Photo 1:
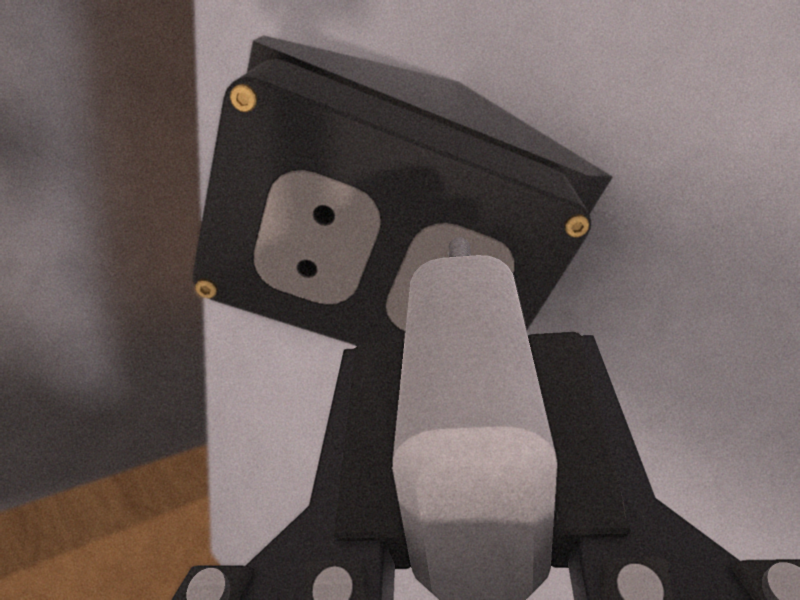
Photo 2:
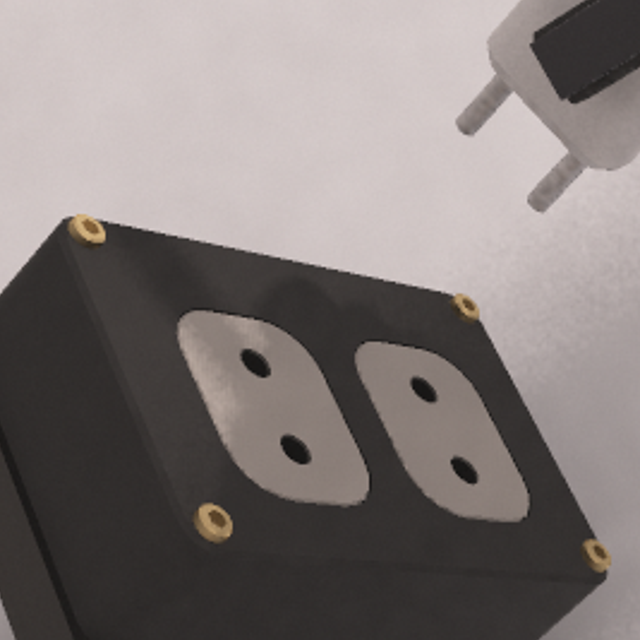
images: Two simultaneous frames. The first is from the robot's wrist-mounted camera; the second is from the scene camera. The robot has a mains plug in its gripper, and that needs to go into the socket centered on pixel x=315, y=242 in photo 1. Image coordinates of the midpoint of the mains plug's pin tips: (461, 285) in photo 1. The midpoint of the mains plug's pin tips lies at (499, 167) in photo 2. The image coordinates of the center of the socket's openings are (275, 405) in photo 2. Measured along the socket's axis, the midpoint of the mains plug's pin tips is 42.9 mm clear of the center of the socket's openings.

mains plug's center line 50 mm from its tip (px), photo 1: (474, 475)
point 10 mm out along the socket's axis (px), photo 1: (309, 259)
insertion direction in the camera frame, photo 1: [0.03, -0.55, 0.83]
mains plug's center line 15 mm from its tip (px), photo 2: (550, 110)
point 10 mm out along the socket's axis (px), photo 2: (310, 369)
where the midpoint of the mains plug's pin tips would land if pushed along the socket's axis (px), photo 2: (355, 317)
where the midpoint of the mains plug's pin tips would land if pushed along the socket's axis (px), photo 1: (452, 206)

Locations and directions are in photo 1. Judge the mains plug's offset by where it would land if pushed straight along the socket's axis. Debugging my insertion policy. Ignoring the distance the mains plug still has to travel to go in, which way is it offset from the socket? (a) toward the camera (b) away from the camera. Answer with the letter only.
a

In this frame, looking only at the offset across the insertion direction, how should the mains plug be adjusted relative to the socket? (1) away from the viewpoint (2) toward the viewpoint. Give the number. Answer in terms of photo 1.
1

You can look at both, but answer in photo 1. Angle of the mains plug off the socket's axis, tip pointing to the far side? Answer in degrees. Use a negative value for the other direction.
1

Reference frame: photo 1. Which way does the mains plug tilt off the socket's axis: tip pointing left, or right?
right

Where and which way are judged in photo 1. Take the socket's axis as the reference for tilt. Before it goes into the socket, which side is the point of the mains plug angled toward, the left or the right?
It's angled toward the right.

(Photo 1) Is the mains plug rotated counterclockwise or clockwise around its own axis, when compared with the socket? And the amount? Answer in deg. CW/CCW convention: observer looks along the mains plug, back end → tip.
counterclockwise, 27 degrees

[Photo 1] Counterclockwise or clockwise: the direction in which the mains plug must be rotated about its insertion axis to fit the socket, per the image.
clockwise

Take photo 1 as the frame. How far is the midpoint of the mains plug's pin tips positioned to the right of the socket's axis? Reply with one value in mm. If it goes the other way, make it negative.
37.7

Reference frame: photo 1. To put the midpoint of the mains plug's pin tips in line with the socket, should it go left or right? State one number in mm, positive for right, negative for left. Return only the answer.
-37.7

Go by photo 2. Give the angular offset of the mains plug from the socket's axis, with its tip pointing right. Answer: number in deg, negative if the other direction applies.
1
